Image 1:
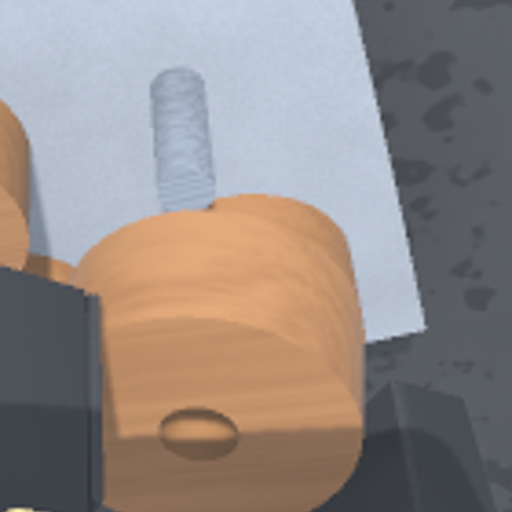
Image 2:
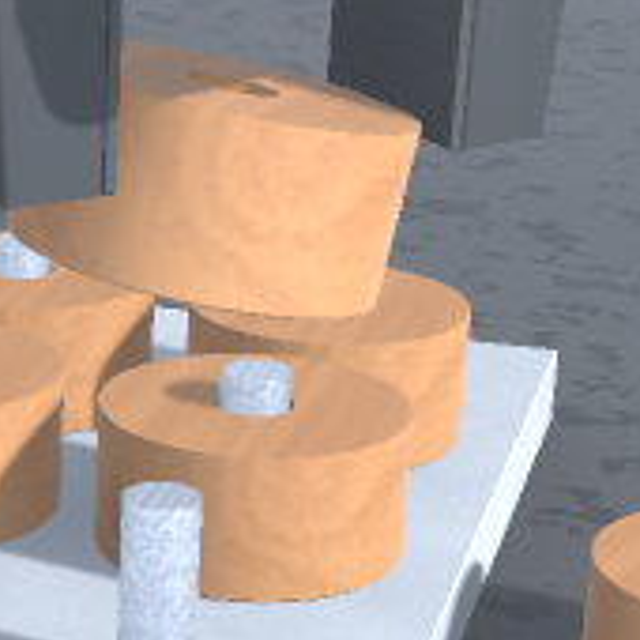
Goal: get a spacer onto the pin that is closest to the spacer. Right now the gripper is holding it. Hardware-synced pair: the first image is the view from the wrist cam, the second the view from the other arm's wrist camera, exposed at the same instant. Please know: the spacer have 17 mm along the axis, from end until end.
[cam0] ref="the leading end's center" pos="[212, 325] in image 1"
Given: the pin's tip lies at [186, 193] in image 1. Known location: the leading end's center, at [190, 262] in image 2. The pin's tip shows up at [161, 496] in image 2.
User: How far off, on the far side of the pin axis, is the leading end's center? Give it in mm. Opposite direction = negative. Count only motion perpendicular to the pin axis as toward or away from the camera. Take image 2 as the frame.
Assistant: -2.8
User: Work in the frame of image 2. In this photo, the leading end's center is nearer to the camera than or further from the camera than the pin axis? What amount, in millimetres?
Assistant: Nearer, 2.8 mm
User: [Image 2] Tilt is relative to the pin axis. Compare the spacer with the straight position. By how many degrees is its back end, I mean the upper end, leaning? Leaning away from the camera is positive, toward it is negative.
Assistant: +4°
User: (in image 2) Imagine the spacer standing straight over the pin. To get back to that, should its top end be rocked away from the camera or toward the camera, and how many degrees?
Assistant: Toward the camera, 4 degrees.
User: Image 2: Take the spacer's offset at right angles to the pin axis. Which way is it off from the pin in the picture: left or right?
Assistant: Right
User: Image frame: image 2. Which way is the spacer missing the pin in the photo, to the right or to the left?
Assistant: It's missing it to the right.
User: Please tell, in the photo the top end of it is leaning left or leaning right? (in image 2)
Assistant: right
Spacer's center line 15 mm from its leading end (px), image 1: [200, 419]
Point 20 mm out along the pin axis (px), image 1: [196, 308]
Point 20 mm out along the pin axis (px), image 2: [169, 304]
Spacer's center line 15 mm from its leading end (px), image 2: [226, 108]
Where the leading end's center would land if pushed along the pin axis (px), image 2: [179, 507]
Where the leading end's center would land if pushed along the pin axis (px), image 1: [198, 176]
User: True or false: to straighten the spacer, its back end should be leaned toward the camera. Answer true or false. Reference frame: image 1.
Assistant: false
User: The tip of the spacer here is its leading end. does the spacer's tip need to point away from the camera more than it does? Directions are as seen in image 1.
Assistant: no
